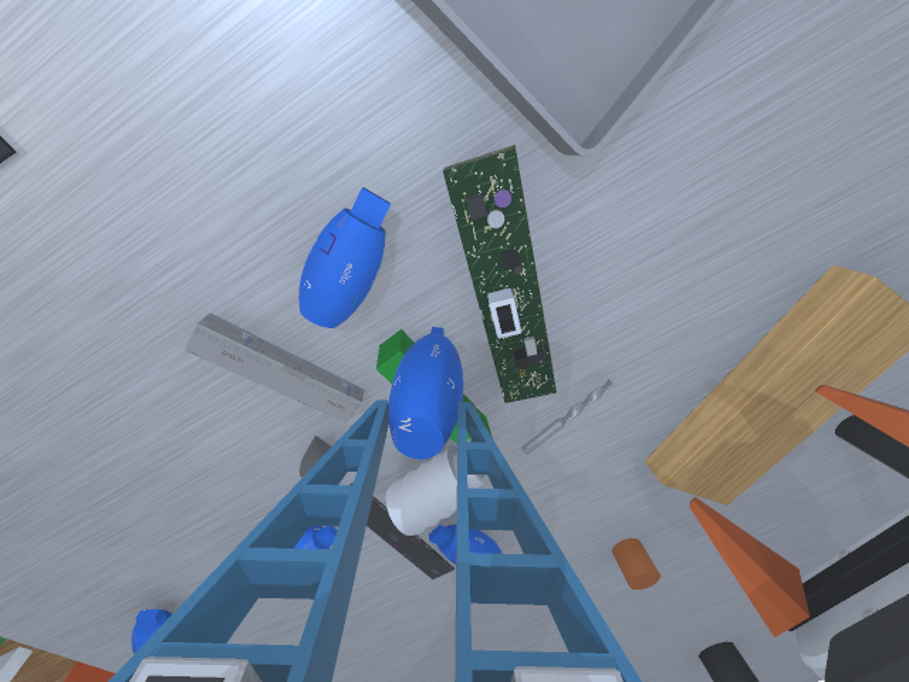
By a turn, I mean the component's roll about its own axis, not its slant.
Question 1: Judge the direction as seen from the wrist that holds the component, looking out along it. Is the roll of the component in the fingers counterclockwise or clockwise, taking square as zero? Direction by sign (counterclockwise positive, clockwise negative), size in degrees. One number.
0
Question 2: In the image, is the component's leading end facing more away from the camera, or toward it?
Away
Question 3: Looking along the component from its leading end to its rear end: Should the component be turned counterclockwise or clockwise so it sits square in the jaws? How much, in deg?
0°
